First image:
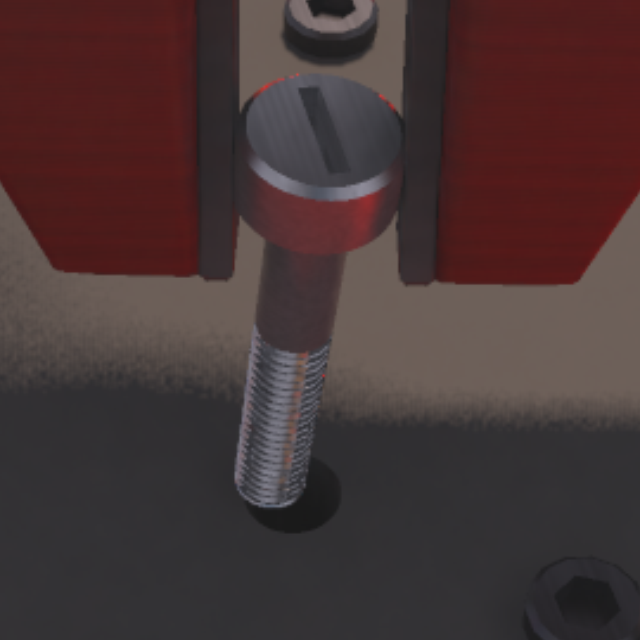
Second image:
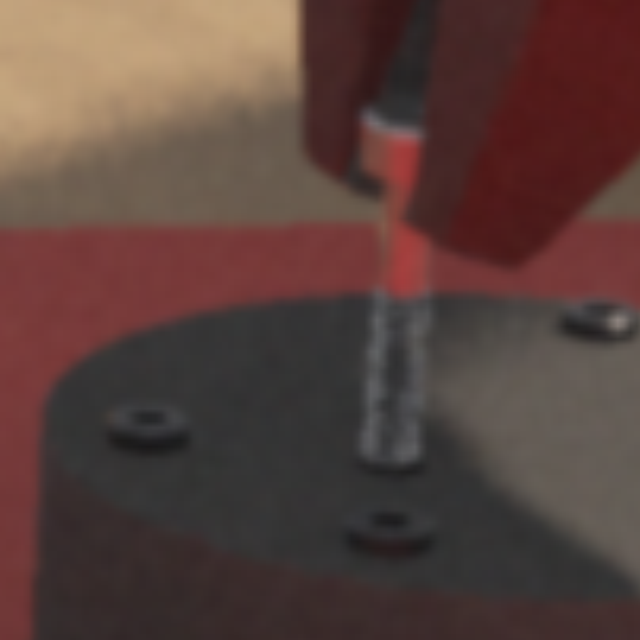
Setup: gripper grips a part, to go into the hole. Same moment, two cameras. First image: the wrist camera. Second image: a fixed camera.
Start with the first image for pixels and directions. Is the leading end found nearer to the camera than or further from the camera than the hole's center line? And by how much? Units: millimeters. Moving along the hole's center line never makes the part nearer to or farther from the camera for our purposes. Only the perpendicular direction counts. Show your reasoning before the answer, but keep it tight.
The first image: leading end at (269, 480), hole at (292, 492)
The second image: leading end at (390, 454), hole at (390, 464)
Let g be the gap along the axis, d the offset away from the first image's camera, and s the offset to the right in the first image
s ≈ -1.2 mm
In the first image it looks 0.7 mm out along the axis: 0.59 g + 0.81 d + 0.01 s = 0.7
In the second image it looks 0.8 mm out along the axis: 0.94 g + 0.16 d - 0.29 s = 0.8
Solving: g = 0.4 mm, d = 0.6 mm
Answer: 0.6 mm further
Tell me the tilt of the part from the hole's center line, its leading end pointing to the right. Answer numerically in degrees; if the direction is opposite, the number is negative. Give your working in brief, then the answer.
Leading end at (269, 480)
20 mm back along its center line: (307, 239)
If it were straight, that would be at (269, 223)
The difference has a component of 37.8 px to the right
At about 21.57 px/mm, that's 37.8 / 21.57 = 1.8 mm
Its tail end leans asin(1.8 / 20) = 5° that way, so its leading end points to the left
Answer: -5
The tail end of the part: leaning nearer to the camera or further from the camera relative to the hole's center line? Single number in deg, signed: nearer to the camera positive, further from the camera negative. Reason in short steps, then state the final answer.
Leading end at (269, 480)
20 mm back along its center line: (307, 239)
If it were straight, that would be at (269, 223)
The difference has a component of 13.4 px nearer to the camera
At about 15.64 px/mm, that's 13.4 / 15.64 = 0.9 mm
Its tail end leans asin(0.9 / 20) = 3° that way, so its leading end points further from the camera
Answer: 3
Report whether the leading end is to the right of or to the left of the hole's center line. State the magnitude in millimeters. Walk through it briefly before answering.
Leading end at (269, 480), hole at (292, 492)
Gap along the axis ≈ 0.3 mm
Pushed straight in, it lands at (269, 483)
Its miss has a component of 22.6 px to the left
Scale that way ≈ 18.46 px/mm
Offset = 22.6 / 18.46 = 1.2 mm
Answer: 1.2 mm left
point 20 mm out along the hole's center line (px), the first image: (295, 238)
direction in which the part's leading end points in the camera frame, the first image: [-0.12, 0.61, 0.79]
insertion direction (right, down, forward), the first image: [-0.03, 0.64, 0.76]
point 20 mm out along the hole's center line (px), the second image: (408, 207)
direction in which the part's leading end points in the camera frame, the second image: [-0.03, 0.88, 0.46]
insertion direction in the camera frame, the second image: [-0.04, 0.93, 0.38]
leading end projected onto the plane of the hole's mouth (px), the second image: (389, 458)
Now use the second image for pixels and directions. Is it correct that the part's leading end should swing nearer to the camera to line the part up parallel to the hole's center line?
yes
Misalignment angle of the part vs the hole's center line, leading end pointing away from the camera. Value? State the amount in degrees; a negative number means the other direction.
6
